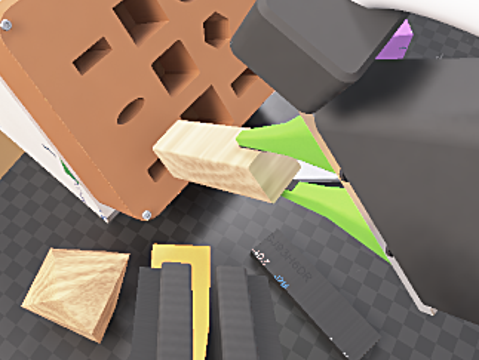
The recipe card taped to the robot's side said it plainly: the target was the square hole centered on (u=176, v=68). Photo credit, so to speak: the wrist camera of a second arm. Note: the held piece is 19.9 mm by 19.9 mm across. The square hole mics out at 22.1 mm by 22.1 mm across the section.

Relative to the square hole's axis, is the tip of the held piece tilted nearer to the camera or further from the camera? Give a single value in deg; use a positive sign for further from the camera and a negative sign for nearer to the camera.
1

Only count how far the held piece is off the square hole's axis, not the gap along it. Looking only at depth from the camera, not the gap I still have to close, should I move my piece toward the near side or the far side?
Toward the far side.

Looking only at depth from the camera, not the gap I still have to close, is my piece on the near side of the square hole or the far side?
It's on the near side.
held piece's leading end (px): (176, 148)
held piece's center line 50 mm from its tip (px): (246, 161)
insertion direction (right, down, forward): [-0.55, -0.02, 0.84]
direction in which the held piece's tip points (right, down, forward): [-0.54, -0.01, 0.84]
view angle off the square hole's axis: 34°
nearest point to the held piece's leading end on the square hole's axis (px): (192, 68)
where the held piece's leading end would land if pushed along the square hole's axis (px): (161, 145)
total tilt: 1°
